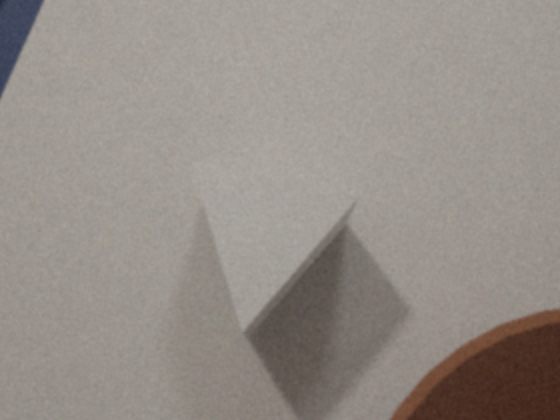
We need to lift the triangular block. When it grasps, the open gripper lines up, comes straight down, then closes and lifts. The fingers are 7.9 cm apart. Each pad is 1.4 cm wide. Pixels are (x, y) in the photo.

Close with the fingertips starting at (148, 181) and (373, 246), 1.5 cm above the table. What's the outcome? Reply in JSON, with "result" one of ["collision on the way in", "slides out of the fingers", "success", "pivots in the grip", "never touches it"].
{"result": "success"}
